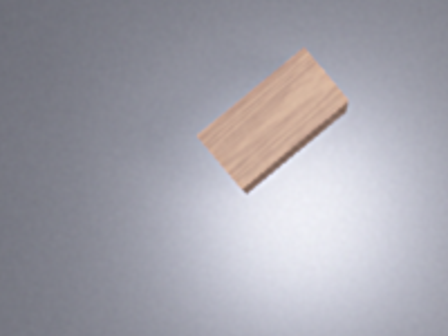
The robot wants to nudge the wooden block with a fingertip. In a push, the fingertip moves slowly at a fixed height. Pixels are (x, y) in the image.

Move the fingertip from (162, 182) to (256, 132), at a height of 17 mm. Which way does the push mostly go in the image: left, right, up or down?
right

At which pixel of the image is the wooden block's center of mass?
(274, 123)

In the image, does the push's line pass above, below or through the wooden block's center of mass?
Through it

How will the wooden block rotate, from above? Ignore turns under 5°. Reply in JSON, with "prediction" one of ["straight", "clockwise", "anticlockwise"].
{"prediction": "straight"}
